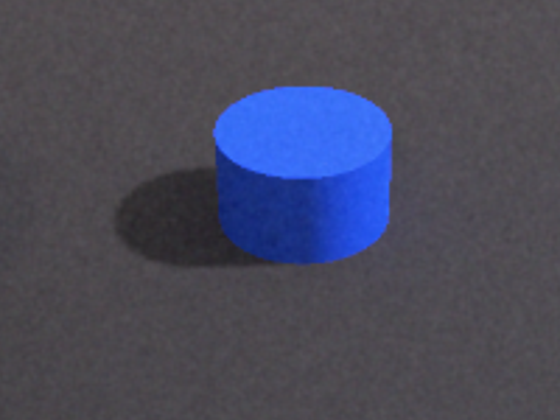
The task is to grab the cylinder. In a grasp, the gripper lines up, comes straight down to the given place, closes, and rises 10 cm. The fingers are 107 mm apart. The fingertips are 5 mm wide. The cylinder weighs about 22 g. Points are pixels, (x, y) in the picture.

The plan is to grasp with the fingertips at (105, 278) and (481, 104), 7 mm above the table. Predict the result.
It's held firmly, and lifts cleanly.
